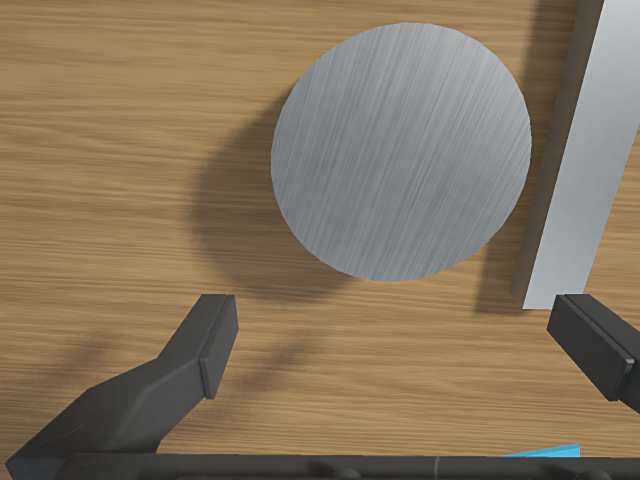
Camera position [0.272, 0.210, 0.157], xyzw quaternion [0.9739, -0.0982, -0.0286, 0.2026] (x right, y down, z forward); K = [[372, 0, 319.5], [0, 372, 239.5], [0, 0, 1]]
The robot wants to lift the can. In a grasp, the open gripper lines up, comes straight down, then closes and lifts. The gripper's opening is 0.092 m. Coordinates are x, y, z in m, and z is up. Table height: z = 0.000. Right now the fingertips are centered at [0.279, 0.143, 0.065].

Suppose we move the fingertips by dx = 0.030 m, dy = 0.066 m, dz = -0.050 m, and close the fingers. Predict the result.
A finger catches its edge, and pushes it aside.
